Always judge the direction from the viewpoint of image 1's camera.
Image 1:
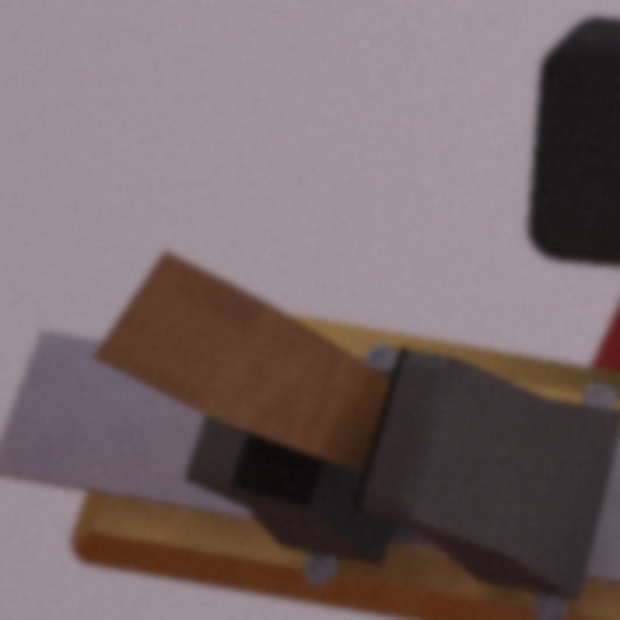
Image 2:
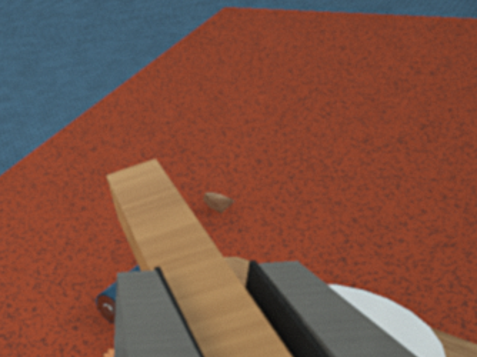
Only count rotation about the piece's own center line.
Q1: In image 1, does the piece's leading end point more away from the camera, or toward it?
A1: toward

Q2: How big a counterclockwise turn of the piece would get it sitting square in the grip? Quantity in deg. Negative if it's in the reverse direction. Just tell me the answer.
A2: +16
